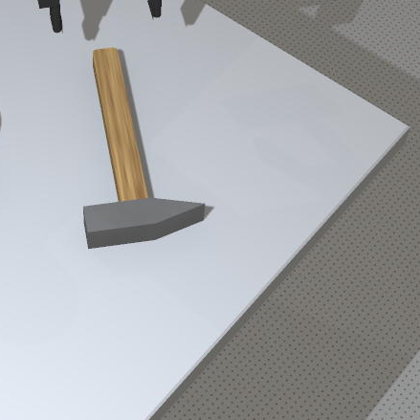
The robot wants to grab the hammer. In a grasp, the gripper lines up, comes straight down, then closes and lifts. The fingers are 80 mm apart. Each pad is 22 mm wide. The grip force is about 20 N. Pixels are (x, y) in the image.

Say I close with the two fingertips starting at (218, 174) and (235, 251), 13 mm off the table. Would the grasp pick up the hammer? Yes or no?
No
